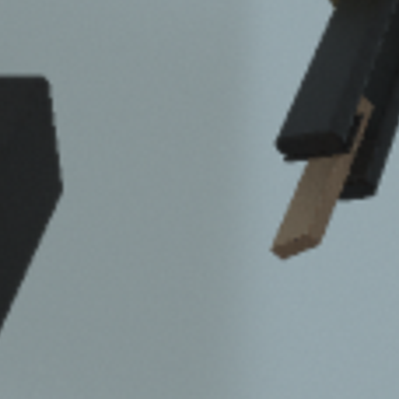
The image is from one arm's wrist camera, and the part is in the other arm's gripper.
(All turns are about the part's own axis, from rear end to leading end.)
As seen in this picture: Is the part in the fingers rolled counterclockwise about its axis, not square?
Yes

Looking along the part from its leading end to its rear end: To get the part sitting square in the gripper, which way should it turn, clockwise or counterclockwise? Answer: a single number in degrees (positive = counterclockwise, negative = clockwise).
-18

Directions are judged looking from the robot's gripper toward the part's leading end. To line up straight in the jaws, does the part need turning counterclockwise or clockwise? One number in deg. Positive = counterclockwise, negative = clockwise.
18
